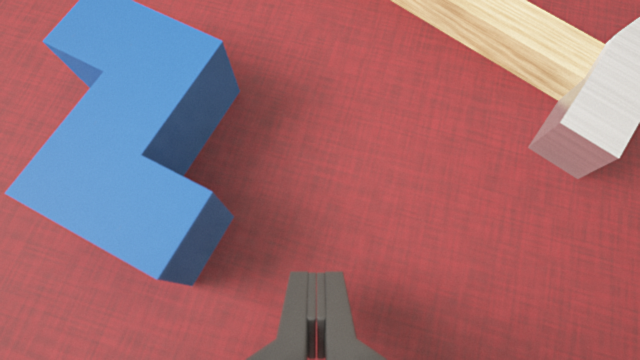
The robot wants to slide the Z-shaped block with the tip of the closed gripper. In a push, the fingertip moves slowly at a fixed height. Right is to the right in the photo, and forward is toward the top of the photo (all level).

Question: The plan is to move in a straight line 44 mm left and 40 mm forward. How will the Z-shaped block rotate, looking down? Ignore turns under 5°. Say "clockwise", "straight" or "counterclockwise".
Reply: straight
